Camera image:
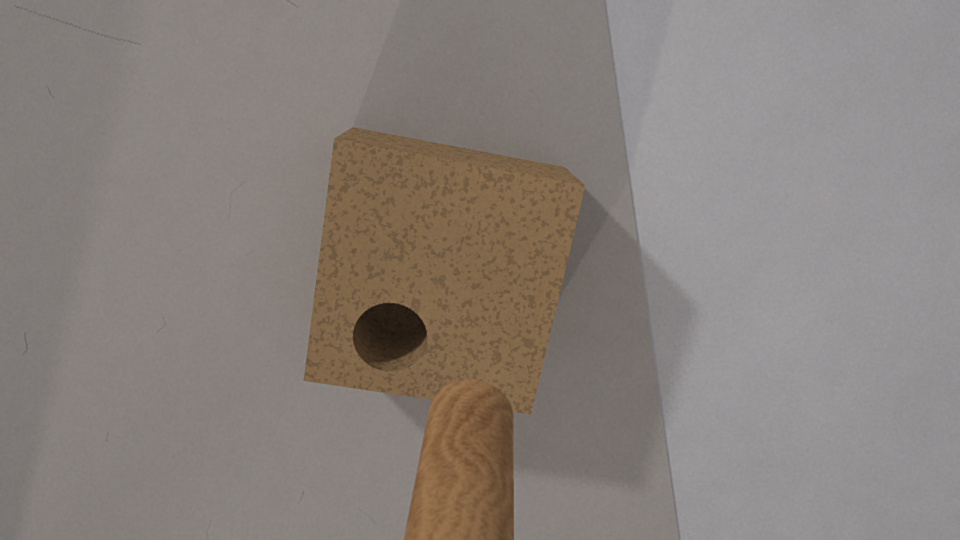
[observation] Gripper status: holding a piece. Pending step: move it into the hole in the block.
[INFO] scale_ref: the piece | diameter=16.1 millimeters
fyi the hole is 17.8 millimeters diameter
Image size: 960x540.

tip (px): [470, 416]
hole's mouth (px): [390, 337]
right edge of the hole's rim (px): [427, 340]
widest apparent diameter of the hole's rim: 75 px
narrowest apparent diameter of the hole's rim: 68 px
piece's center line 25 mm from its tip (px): [461, 513]
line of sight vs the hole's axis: 23°
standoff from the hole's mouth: 36.8 mm
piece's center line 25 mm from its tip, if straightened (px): [475, 498]
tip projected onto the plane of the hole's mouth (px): [466, 339]
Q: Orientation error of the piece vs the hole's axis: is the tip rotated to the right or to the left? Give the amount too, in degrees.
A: right, 4°
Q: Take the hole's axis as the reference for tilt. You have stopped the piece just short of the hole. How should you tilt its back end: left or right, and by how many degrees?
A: Right, 4°
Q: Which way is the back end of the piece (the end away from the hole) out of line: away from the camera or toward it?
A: Away from the camera
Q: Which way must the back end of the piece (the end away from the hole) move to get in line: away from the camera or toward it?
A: Toward it
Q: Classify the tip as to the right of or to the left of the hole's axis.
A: right
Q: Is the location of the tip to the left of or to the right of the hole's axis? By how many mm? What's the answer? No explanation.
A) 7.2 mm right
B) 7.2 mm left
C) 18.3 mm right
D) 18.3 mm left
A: C
